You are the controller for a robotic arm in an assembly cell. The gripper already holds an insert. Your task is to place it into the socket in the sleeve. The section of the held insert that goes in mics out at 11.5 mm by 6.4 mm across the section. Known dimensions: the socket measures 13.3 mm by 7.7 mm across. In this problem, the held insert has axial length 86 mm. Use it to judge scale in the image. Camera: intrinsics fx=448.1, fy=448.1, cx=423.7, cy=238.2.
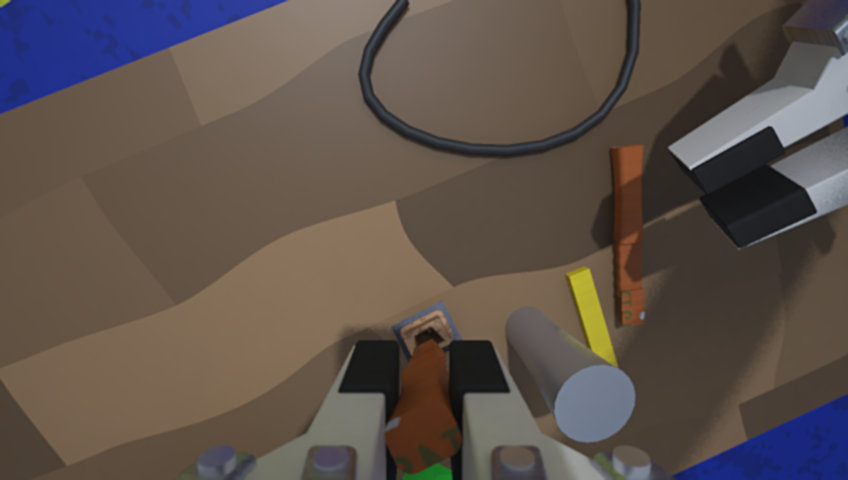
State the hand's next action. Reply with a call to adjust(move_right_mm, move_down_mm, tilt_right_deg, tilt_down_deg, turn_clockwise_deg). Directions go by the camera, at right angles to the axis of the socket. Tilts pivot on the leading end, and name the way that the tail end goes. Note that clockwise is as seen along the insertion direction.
adjust(0.1, -0.1, 0, 0, 0)
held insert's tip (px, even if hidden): [426, 351]
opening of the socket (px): [427, 339]
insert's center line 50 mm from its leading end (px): [425, 385]
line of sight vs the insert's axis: 10°
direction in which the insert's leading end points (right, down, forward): [0.01, 0.08, 1.00]
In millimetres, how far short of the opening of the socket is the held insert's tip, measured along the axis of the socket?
Unclear from nearly end-on: roughly 14 to 35 mm. A side view would settle it.
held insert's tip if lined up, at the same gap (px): [427, 351]
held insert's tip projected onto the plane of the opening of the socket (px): [426, 339]
